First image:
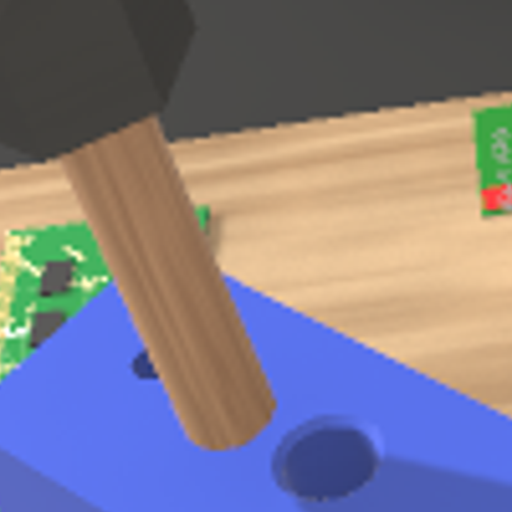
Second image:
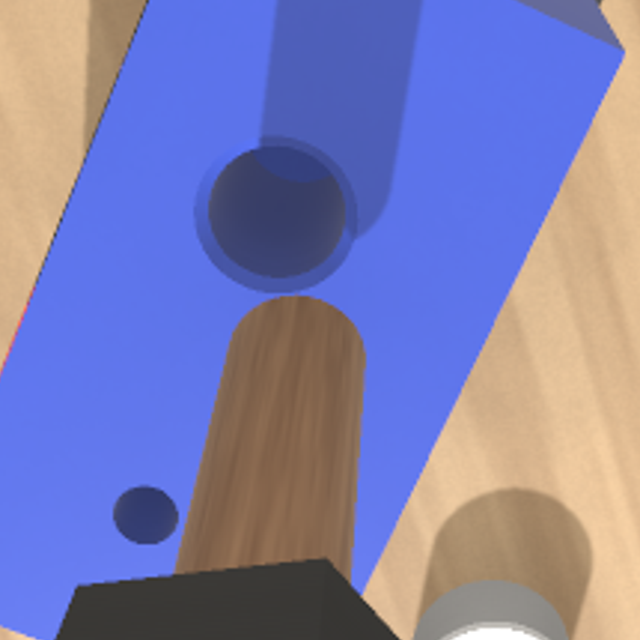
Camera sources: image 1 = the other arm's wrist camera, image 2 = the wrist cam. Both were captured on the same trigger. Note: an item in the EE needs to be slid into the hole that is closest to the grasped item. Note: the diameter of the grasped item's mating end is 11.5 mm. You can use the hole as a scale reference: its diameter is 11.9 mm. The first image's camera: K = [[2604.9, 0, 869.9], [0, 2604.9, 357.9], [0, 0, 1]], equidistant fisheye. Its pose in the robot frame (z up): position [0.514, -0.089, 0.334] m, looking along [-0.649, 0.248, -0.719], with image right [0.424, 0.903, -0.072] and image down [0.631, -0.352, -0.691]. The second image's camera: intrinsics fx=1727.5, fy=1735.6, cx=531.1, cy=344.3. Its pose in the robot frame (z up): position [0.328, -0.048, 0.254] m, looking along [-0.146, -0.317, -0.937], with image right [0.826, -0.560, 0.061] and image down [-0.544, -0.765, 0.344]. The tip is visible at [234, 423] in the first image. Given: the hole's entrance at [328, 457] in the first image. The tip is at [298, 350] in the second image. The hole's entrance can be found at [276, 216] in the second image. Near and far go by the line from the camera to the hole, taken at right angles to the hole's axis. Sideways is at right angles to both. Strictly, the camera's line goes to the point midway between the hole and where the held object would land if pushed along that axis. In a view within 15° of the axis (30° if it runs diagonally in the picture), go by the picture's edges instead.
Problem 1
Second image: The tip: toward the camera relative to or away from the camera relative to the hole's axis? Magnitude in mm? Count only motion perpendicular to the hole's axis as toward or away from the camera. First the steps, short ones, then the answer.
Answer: The second image: tip at [298, 350], hole at [276, 216]
The first image: tip at [234, 423], hole at [328, 457]
Let g be the gap along the axis, d the offset away from the second image's camera, and s the offset to the right in the second image
s ≈ 4.4 mm
In the second image it looks 10.4 mm out along the axis: 0.29 g + 0.96 d - 0.05 s = 10.4
In the first image it looks 7.3 mm out along the axis: 0.7 g + 0.51 d - 0.5 s = 7.3
Solving: g = 7.1 mm, d = 8.9 mm
=> away, 8.9 mm
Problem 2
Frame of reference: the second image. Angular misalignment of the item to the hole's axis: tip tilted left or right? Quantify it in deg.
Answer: left, 1 degree
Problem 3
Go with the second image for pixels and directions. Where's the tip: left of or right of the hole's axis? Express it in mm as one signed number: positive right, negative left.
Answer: +4.4
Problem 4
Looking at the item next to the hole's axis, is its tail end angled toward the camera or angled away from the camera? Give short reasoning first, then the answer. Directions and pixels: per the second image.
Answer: Tip at [298, 350]
30 mm back along its center line: [270, 531]
If it were straight, that would be at [269, 503]
The difference has a component of 28.4 px away from the camera
At about 13.21 px/mm, that's 28.4 / 13.21 = 2.1 mm
Its tail end leans asin(2.1 / 30) = 4° that way, so its tip points toward the camera
=> away
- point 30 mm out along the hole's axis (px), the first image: [269, 279]
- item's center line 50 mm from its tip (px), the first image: [92, 105]
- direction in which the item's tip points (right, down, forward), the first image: [0.14, 0.70, 0.70]
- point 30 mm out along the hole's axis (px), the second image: [243, 333]
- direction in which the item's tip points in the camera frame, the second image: [-0.06, -0.41, 0.91]
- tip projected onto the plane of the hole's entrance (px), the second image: [303, 323]
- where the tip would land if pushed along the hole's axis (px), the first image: [248, 462]
